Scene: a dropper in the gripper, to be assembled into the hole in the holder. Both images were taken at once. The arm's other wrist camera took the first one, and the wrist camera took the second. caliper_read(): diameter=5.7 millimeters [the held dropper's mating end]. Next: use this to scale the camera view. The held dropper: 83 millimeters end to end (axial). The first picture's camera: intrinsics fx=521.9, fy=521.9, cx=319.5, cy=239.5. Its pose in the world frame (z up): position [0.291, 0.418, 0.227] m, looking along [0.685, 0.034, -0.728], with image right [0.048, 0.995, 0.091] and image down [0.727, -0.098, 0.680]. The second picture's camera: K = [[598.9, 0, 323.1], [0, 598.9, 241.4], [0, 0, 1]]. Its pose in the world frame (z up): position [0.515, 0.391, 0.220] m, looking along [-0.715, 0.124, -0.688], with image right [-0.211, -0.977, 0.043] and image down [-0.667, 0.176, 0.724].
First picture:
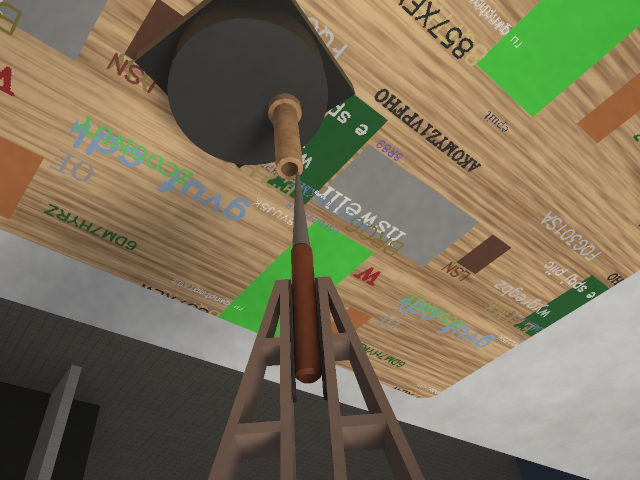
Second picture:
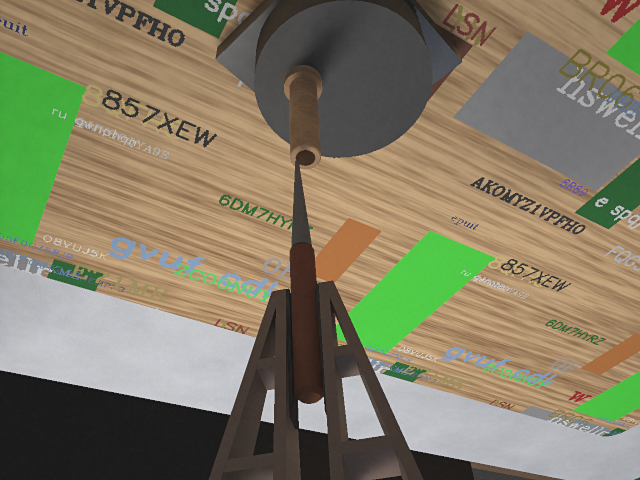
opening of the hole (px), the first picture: (289, 169)
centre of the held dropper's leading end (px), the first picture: (297, 172)
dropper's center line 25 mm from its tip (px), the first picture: (299, 219)
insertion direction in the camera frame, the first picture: [-0.09, -0.68, 0.73]
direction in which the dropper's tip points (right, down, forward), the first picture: [-0.06, -0.70, 0.71]
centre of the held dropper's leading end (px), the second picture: (297, 161)
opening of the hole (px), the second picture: (305, 158)
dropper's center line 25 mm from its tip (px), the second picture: (299, 215)
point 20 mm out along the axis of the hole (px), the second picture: (307, 201)
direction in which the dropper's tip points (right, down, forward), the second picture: [-0.06, -0.70, 0.71]
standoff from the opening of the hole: 1.6 mm
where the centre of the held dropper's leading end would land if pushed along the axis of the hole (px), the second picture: (296, 158)
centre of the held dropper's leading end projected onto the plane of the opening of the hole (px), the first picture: (297, 169)
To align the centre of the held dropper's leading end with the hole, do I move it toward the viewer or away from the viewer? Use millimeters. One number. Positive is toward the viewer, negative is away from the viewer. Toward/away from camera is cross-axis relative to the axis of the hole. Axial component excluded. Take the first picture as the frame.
+0.6
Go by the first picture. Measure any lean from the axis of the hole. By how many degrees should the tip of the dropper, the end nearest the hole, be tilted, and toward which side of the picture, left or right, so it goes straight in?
1.6° to the left
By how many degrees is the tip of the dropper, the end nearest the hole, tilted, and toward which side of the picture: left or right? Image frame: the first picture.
1.6° to the right
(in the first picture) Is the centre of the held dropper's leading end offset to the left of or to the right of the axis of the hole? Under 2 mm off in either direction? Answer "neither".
right
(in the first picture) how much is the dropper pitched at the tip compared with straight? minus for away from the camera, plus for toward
+1.5°
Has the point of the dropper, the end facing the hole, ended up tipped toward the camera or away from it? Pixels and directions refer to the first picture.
Toward the camera
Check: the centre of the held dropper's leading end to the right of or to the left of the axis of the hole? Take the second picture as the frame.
left
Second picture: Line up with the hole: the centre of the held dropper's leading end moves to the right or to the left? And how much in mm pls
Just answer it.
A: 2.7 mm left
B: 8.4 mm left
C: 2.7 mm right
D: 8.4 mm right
C
